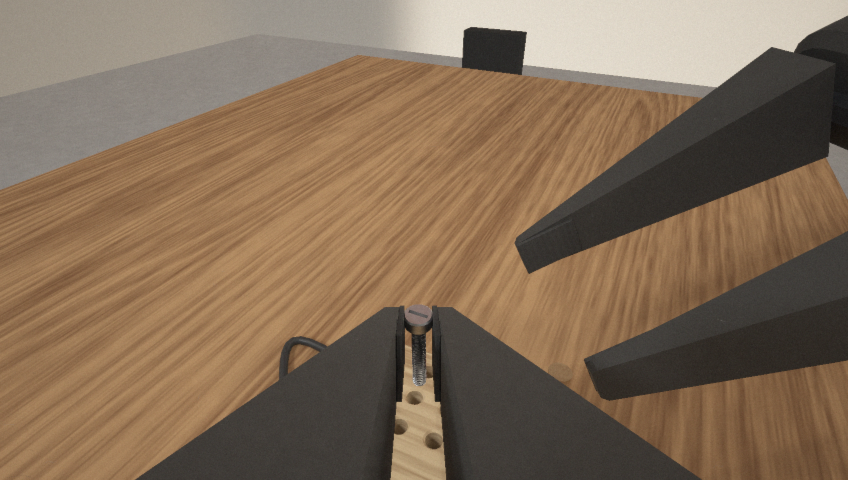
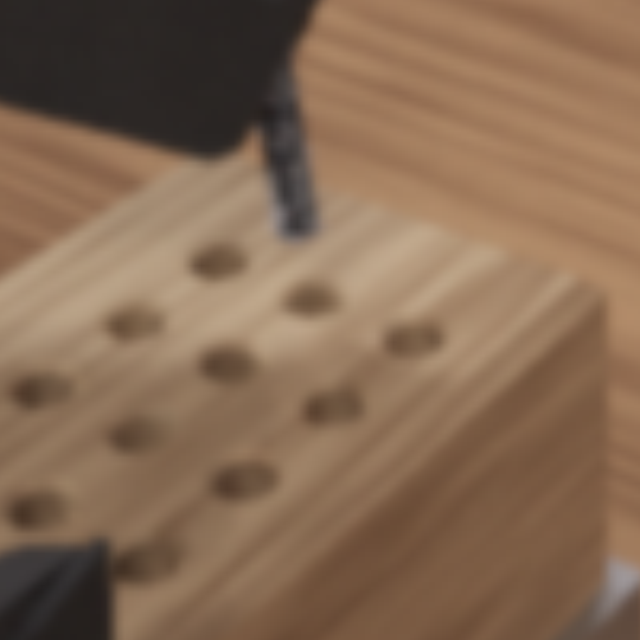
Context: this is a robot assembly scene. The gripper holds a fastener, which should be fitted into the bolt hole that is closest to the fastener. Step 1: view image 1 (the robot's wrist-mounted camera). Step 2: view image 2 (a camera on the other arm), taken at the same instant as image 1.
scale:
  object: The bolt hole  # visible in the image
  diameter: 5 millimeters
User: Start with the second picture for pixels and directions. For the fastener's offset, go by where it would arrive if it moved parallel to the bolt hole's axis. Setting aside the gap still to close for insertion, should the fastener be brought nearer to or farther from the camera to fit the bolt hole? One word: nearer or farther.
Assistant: farther
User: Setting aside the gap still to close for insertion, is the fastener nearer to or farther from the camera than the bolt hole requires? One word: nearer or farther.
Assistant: nearer
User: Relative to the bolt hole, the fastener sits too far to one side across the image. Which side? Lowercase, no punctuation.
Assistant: left
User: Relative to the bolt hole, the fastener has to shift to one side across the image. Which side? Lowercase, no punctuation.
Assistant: right
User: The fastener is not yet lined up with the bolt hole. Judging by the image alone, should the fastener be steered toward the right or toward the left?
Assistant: Toward the right
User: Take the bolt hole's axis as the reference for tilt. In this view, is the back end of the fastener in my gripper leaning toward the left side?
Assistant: Yes
